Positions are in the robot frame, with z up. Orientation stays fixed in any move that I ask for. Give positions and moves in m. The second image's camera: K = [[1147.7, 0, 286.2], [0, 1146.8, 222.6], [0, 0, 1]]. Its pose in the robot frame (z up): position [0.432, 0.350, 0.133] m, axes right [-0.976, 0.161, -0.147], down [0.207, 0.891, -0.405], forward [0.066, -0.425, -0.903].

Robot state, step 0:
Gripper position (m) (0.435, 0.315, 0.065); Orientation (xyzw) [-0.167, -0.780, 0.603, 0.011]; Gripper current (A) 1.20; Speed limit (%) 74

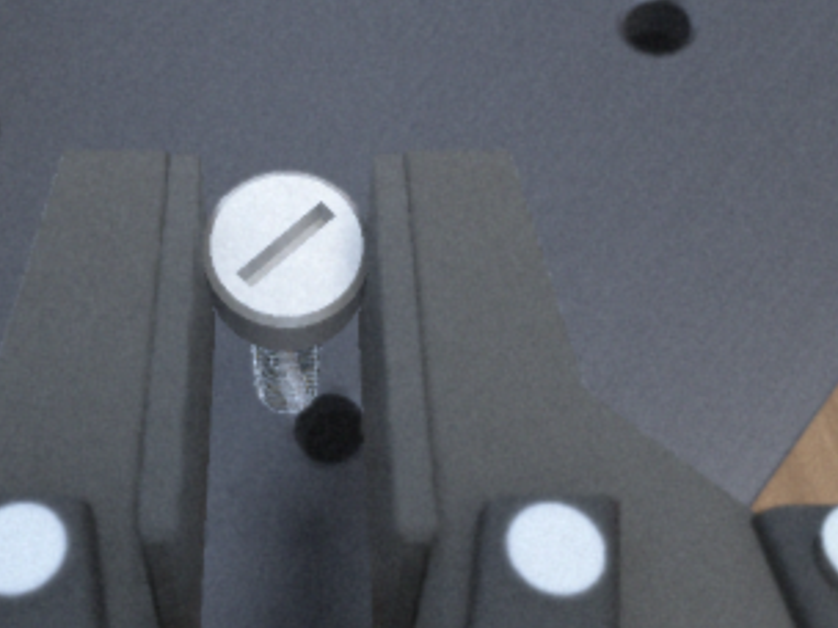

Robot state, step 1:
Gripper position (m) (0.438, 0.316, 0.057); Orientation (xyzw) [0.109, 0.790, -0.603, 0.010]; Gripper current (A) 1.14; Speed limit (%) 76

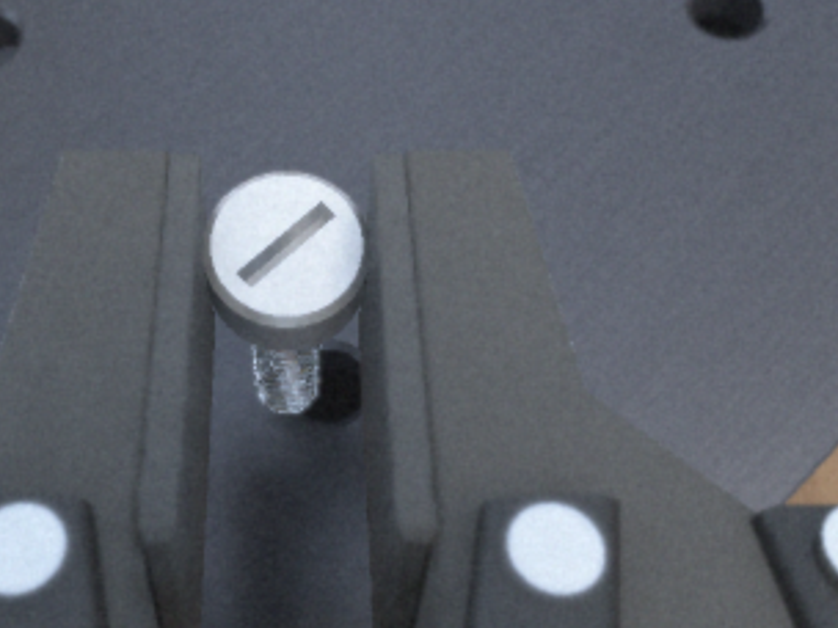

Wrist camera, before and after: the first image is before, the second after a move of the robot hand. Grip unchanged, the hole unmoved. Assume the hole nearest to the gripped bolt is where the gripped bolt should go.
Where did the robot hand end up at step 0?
(0.435, 0.315, 0.065)
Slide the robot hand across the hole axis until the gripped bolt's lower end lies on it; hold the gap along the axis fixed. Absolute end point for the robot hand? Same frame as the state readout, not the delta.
(0.434, 0.317, 0.057)
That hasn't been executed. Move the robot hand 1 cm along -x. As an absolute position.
(0.428, 0.316, 0.057)
